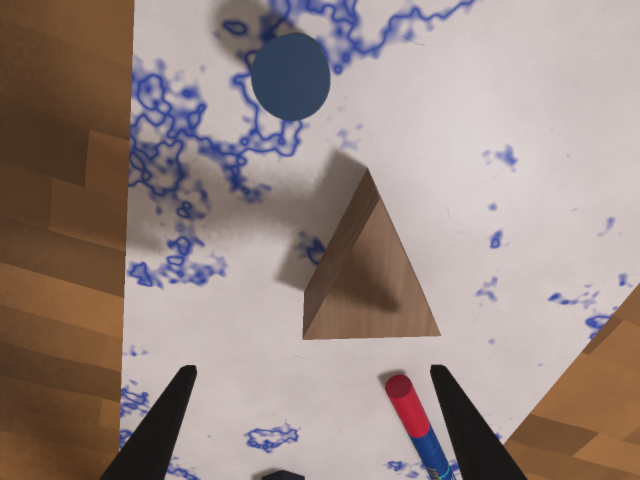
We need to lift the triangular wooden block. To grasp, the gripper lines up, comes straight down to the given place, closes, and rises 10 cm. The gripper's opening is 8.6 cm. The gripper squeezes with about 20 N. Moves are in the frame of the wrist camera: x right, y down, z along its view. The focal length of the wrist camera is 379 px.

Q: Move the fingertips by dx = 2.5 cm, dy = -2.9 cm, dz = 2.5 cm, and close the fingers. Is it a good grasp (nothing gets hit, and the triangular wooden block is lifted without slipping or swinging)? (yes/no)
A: yes

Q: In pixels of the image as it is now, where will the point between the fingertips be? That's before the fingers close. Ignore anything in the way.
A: [372, 281]

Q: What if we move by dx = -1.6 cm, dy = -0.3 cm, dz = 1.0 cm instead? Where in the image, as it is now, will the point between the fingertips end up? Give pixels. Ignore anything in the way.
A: [272, 354]

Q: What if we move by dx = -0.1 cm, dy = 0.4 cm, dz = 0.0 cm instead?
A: [312, 378]

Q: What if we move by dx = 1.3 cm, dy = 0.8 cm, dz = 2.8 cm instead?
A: [344, 365]
